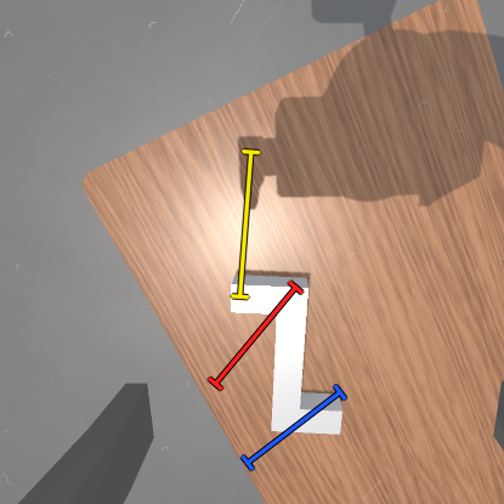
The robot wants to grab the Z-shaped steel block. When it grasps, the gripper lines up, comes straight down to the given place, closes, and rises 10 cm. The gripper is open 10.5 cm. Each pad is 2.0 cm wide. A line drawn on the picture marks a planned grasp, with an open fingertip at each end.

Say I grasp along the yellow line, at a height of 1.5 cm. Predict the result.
A finger hits the Z-shaped steel block on the way in.
